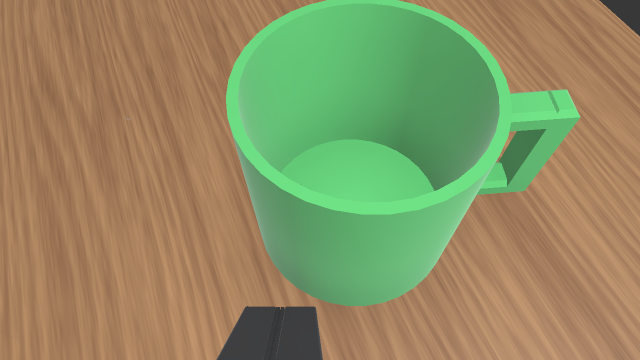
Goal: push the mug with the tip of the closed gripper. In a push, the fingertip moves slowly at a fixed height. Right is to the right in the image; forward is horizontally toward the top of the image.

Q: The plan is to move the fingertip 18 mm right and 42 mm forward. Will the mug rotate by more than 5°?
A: No
